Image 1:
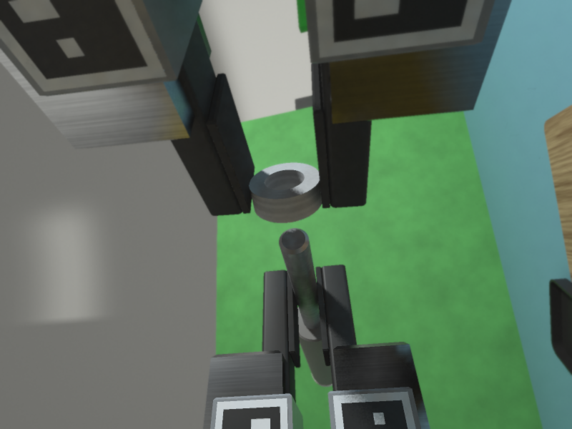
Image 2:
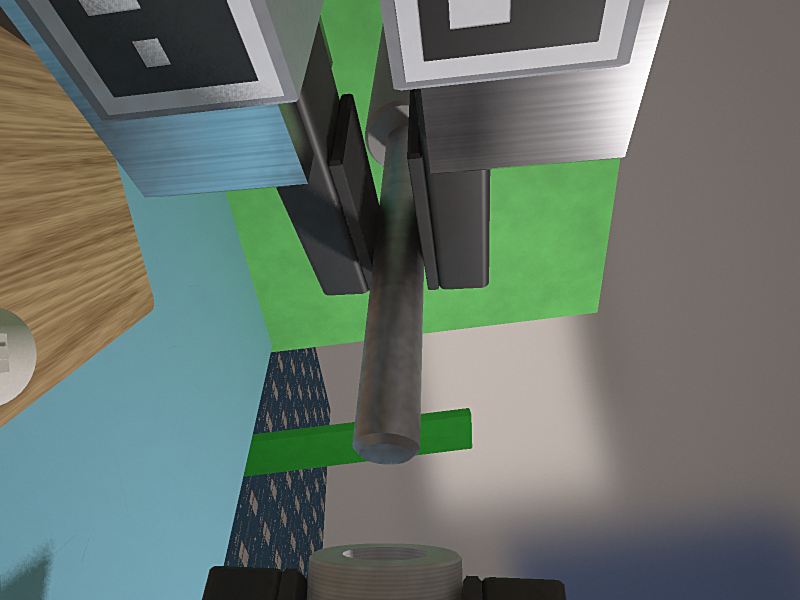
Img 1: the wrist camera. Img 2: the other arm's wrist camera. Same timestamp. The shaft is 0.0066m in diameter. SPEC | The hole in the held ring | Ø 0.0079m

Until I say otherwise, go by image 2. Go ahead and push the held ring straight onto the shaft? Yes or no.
No. Swing the held ring's back end 3° to the left and 20° toward the viewer, pivoting on its leading end. Move the held ring 0.6 mm to the left and 3.7 mm toward the viewer. Then guide it straight on.
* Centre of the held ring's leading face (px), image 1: (288, 203)
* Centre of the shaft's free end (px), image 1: (293, 239)
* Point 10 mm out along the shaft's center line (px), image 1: (286, 212)
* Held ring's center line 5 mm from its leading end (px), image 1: (284, 182)
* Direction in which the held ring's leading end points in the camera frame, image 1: [0.14, 0.82, 0.55]
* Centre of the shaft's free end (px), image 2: (385, 454)
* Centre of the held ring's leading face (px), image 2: (385, 553)
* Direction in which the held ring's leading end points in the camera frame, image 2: [0.00, -0.94, 0.33]
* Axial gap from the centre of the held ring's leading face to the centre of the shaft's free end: 7.8 mm
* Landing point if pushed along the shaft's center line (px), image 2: (390, 469)
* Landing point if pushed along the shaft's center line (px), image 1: (293, 224)
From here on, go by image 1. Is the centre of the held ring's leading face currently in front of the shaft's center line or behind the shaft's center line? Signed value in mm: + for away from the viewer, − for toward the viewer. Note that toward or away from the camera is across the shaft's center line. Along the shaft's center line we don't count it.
3.7
